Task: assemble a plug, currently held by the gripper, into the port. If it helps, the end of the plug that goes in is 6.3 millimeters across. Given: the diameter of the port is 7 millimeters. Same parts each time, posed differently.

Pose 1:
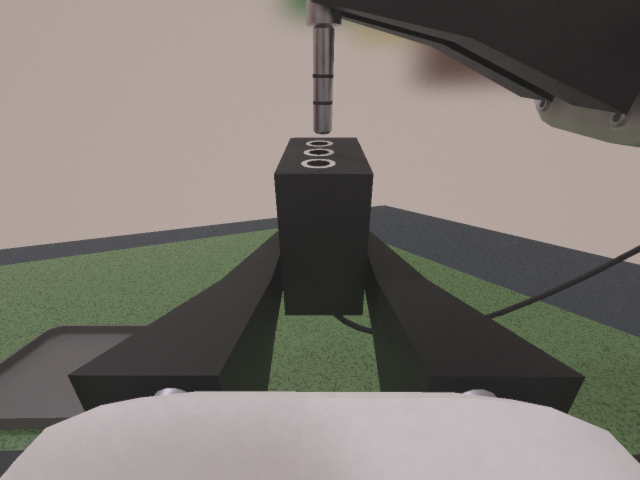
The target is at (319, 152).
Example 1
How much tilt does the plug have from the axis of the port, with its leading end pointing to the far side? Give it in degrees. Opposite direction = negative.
0.2
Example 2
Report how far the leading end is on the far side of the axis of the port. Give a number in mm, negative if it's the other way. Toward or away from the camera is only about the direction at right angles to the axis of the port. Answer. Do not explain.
2.9
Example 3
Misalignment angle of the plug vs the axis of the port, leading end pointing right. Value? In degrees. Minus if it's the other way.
-1.0
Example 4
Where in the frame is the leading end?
(322, 133)
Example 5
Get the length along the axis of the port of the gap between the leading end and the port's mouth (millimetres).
5.7 mm

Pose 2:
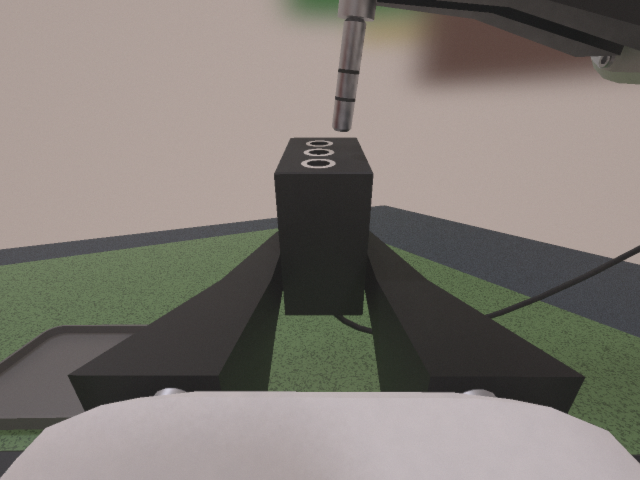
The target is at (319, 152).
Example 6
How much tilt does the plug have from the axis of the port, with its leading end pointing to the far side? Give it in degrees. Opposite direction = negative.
0.3
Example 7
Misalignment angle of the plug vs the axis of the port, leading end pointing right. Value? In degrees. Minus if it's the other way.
-6.3
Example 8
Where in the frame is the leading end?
(341, 130)
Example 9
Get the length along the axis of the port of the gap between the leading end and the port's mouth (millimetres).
7.0 mm

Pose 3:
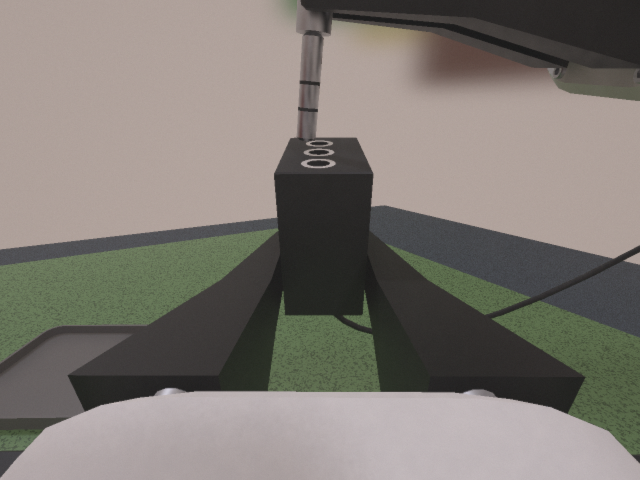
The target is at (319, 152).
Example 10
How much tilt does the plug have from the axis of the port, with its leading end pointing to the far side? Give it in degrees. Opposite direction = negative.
-3.4
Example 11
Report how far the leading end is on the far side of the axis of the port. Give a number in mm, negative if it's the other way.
0.8
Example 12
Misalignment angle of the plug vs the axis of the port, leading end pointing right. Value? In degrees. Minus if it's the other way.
-5.7
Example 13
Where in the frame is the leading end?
(305, 140)
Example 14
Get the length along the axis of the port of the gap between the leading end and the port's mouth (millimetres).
3.9 mm

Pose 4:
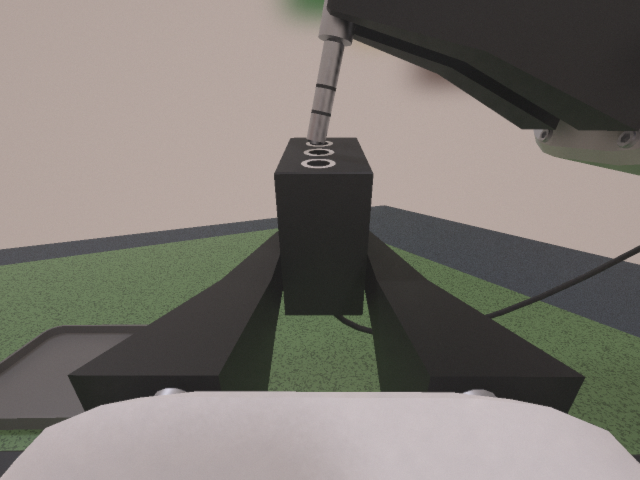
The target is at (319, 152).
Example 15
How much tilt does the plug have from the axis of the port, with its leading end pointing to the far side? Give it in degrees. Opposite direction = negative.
-8.7
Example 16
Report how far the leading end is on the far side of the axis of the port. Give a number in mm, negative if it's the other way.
-0.3
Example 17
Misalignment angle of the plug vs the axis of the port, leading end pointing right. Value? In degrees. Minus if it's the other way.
-12.0
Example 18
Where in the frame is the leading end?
(315, 143)
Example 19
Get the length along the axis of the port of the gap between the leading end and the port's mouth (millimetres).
2.9 mm

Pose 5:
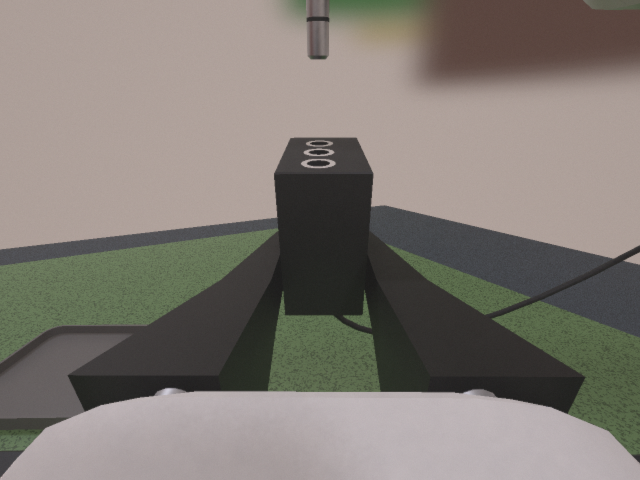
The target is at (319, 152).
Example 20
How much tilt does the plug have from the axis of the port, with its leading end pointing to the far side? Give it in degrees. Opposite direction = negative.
0.0
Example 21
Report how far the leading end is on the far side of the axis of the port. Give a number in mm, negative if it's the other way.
0.0
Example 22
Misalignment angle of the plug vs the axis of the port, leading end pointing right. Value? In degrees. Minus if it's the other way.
0.0
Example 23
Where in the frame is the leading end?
(318, 59)
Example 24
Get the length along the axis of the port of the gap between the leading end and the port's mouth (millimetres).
27.0 mm

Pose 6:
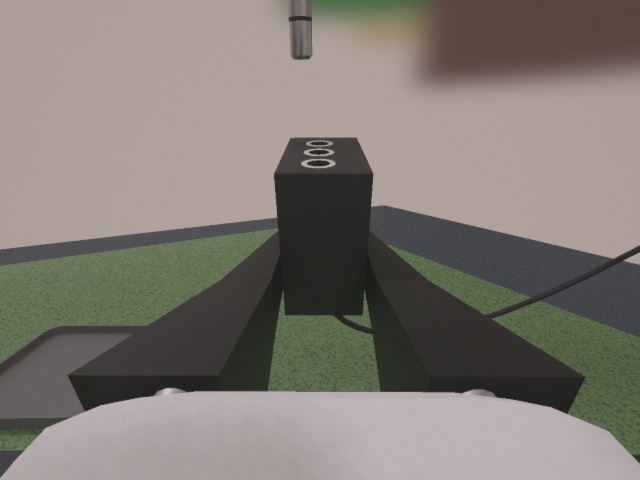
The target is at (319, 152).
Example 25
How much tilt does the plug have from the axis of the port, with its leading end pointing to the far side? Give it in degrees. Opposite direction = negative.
0.0
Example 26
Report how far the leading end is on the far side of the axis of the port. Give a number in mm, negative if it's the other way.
-1.3
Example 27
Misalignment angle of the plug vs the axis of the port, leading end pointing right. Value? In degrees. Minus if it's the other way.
0.0
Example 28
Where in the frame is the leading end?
(301, 59)
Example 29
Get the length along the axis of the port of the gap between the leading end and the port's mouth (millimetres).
27.0 mm

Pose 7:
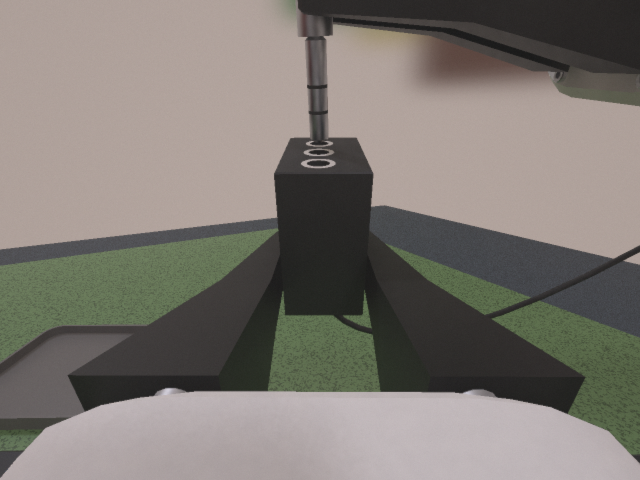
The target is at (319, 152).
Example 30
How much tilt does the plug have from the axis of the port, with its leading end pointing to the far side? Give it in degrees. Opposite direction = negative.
4.4
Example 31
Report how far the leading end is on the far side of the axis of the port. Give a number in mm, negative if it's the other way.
4.1
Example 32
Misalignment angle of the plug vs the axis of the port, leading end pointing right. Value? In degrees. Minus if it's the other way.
1.8
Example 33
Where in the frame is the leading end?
(319, 140)
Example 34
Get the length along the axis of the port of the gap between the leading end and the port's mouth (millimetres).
3.0 mm

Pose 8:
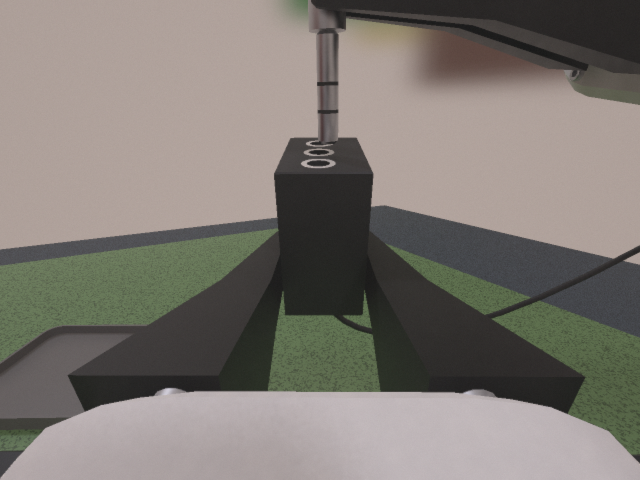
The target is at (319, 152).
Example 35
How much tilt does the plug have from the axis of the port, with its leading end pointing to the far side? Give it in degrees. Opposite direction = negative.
-2.4
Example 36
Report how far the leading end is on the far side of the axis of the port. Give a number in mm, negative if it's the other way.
-3.9
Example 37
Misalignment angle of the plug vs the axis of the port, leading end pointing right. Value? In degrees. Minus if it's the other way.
0.7
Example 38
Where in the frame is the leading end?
(328, 143)
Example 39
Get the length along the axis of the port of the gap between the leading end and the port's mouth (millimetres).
3.8 mm
